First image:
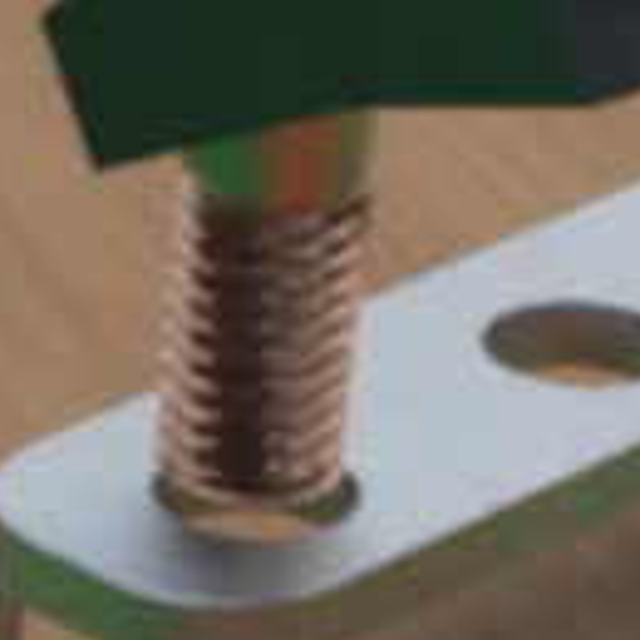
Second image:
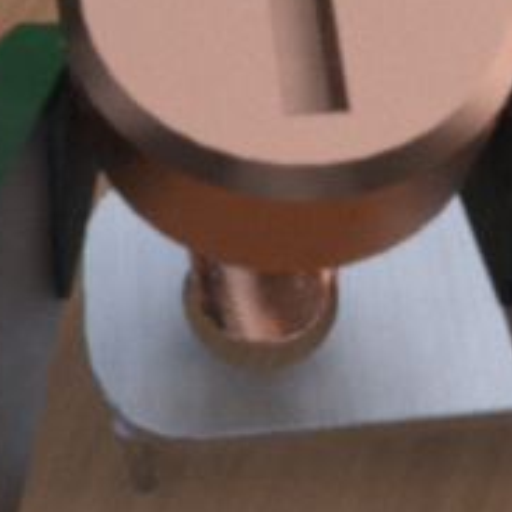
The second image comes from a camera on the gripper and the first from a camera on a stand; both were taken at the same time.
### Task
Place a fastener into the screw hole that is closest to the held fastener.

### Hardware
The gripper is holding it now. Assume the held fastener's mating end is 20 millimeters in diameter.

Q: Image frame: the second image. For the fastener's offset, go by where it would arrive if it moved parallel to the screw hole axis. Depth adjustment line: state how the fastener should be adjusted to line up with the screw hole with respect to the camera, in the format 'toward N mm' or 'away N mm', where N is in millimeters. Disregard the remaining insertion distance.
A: toward 2 mm
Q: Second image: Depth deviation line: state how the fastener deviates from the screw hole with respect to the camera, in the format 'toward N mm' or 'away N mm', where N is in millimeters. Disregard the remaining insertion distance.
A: away 2 mm
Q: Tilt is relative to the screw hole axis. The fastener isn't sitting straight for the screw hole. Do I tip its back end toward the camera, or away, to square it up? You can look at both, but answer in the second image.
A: Away
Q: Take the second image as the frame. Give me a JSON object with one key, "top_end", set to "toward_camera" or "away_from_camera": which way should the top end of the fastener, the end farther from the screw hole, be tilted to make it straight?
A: {"top_end": "away_from_camera"}
